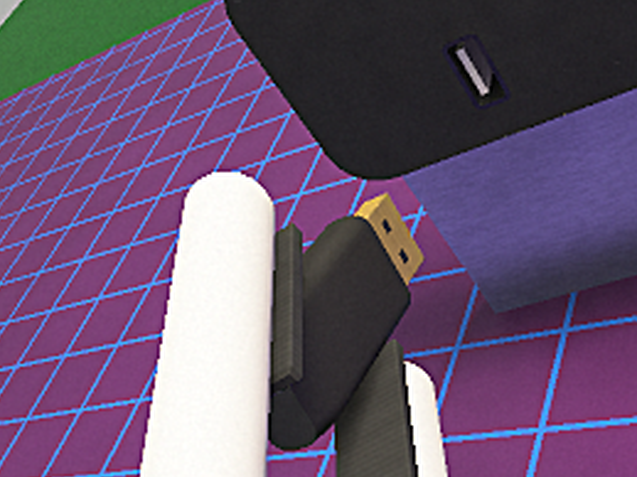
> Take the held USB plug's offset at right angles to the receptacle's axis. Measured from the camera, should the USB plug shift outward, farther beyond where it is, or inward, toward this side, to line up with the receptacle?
Inward

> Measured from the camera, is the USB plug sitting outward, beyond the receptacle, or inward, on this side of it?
Outward

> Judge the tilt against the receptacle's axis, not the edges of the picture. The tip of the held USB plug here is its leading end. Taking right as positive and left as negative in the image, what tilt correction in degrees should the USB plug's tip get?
-11°

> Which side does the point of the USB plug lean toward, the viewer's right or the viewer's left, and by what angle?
The viewer's right, 11°

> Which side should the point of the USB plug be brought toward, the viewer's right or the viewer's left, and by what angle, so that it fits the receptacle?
The viewer's left, 11°

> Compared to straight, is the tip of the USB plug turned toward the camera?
No

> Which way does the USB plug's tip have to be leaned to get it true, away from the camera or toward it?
Toward

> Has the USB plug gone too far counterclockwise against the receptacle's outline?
Yes

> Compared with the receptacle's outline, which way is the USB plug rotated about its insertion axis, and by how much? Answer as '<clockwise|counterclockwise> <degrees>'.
counterclockwise 4

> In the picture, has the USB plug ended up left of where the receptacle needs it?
Yes

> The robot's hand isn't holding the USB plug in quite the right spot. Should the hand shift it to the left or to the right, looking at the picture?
It should shift it to the right.

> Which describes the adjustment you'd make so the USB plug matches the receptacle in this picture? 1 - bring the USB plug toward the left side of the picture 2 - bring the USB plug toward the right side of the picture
2
